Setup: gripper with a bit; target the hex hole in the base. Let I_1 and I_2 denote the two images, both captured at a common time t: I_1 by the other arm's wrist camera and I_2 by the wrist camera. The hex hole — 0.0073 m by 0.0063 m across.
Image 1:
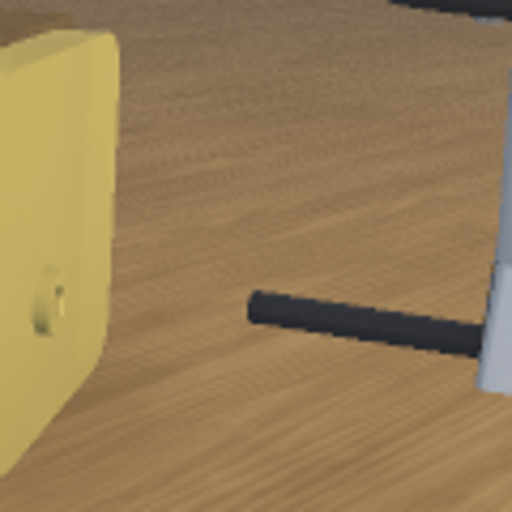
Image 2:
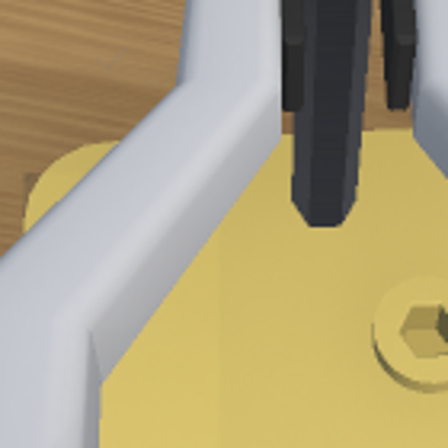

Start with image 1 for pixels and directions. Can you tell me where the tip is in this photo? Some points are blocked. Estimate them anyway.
[249, 305]

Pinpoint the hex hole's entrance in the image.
[58, 302]

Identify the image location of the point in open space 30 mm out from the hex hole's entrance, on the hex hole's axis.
[205, 322]

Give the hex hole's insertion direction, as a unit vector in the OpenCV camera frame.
[-0.95, -0.13, 0.29]

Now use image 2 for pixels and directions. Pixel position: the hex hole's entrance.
[428, 328]

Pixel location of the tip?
[323, 202]

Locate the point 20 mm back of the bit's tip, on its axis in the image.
[328, 105]

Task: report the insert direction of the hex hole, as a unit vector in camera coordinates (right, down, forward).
[0.02, 0.61, 0.79]

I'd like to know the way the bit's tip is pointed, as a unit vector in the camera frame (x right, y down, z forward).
[0.02, 0.64, 0.77]

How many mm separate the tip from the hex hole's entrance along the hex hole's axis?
36.2 mm

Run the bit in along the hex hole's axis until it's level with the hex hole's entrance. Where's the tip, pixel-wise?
[317, 332]

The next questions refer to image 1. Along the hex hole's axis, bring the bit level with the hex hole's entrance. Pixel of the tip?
[78, 284]

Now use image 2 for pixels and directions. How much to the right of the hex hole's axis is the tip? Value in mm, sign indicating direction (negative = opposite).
-13.6

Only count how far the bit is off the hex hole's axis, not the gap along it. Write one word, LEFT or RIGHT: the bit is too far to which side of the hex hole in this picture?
LEFT

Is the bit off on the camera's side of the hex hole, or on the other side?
the camera's side

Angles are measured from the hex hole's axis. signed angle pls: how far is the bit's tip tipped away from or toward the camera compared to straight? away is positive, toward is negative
-2°
